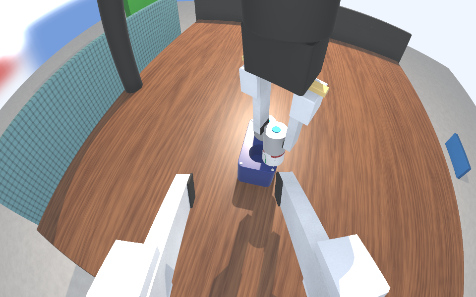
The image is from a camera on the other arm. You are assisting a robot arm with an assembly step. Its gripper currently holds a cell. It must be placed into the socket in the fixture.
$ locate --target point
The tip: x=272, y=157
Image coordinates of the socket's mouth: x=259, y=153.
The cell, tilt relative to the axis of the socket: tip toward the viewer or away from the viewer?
Toward
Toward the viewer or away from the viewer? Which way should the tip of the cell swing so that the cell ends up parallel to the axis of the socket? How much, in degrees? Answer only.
Away, 3 degrees
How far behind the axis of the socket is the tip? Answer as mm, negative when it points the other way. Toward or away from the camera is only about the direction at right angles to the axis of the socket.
-6.1
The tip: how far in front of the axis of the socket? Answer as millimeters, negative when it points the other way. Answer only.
6.1
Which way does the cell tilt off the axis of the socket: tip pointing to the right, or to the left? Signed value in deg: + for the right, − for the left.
5
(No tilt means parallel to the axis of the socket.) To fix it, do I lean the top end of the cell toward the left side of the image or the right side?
Right side
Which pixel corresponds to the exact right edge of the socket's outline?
x=270, y=155
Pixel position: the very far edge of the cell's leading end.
x=274, y=149
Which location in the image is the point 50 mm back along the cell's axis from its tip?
x=275, y=135
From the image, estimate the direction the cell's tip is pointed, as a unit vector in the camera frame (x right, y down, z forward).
[0.06, 0.64, 0.76]
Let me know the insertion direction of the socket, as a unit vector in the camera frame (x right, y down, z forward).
[-0.01, 0.59, 0.81]
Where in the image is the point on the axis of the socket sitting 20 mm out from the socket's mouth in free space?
x=261, y=145
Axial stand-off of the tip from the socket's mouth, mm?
Unclear from this far: probably 0 to 9 mm. A closer look would help.
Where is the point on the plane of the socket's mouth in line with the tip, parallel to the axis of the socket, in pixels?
x=272, y=159
